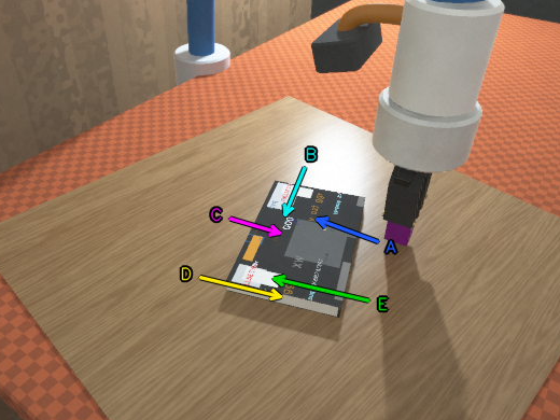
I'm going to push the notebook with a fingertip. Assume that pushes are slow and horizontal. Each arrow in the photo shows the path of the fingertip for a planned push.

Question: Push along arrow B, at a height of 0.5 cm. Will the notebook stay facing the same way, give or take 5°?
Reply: No.
